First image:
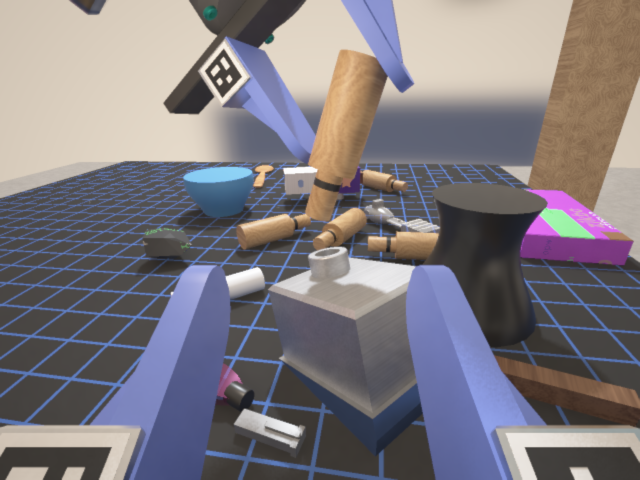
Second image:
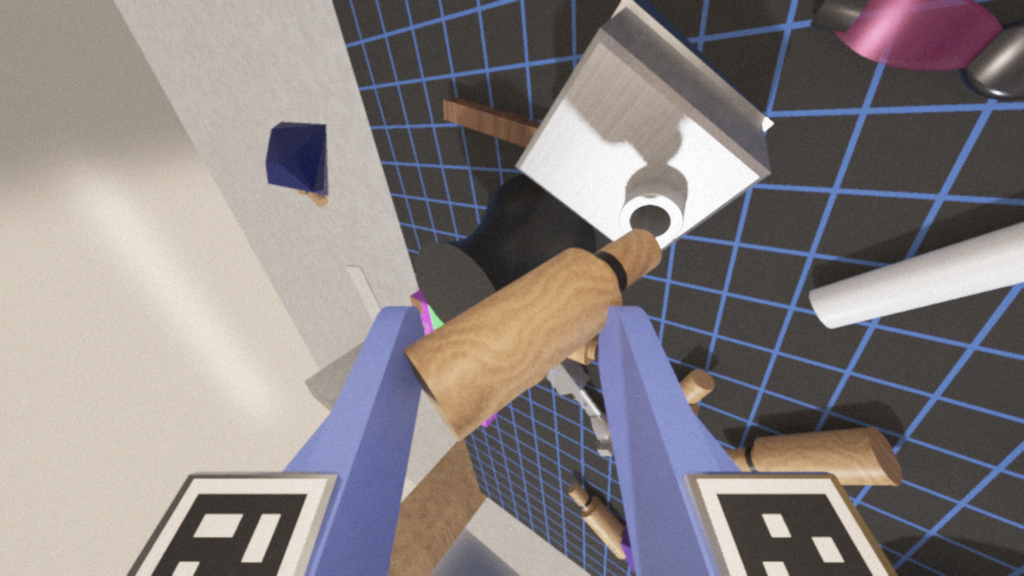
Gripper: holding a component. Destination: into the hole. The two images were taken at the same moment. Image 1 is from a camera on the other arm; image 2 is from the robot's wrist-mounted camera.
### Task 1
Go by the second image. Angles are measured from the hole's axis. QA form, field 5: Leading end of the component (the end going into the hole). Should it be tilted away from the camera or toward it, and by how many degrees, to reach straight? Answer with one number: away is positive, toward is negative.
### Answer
2°
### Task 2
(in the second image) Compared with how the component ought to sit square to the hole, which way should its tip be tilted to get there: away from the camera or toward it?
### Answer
Away from the camera
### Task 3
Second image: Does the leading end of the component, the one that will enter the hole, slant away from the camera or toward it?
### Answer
toward
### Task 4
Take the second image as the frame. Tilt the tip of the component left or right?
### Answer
Left
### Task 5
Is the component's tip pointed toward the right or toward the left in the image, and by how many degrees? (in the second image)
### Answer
Toward the right, 29°
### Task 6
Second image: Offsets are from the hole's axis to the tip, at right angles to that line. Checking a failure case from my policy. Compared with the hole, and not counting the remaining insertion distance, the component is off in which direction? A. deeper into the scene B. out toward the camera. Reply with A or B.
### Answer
B
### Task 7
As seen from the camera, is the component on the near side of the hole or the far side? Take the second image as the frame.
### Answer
near
